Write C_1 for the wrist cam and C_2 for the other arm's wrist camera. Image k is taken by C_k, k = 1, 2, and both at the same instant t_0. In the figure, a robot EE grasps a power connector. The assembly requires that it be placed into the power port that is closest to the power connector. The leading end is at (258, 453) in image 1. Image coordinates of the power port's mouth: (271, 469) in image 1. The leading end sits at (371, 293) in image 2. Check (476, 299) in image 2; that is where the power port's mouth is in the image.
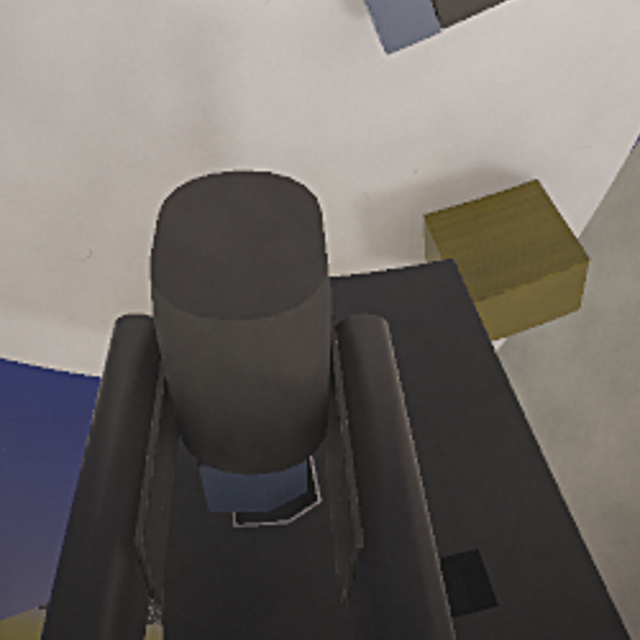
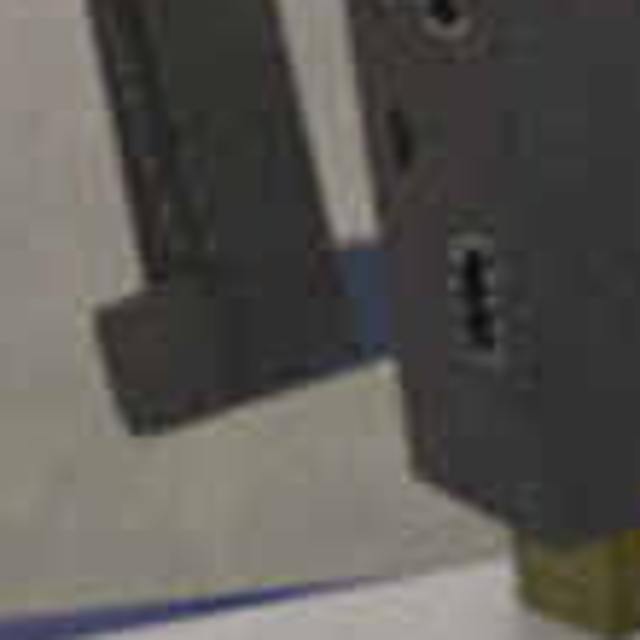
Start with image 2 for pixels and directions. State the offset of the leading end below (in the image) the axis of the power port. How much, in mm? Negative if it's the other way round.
-5.7
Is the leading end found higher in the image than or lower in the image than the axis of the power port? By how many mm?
Higher, 5.7 mm
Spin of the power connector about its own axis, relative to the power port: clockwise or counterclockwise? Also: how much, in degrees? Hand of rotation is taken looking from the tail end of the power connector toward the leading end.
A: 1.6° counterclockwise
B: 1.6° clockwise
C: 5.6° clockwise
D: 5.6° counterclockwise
C
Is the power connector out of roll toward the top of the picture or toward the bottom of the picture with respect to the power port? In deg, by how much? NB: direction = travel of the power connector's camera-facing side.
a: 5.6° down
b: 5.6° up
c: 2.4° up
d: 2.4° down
a
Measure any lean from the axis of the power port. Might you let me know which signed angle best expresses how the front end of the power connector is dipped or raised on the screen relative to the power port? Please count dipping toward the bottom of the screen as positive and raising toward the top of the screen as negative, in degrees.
-3.8°
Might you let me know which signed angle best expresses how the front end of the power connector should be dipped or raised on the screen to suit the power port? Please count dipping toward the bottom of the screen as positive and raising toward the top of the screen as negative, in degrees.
+3.8°
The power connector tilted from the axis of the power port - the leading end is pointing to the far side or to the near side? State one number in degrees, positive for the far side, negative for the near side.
1.6
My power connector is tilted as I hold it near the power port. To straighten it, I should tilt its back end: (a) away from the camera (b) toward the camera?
a
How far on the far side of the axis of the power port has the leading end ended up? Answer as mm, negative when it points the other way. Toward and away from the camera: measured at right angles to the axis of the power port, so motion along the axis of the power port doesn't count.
-4.2
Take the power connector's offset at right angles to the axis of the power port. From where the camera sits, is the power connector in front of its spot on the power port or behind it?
in front
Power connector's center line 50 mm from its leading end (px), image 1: (239, 245)
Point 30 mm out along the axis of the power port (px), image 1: (275, 397)
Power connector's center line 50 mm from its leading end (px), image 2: (121, 373)
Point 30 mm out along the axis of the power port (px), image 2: (334, 334)
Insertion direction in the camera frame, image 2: [0.93, -0.27, 0.23]
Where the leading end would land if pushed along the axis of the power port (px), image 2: (479, 267)
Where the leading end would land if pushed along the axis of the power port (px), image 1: (257, 500)
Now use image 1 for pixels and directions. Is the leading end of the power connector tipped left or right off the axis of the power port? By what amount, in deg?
Right, 2.8°
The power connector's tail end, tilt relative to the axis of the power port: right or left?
Left
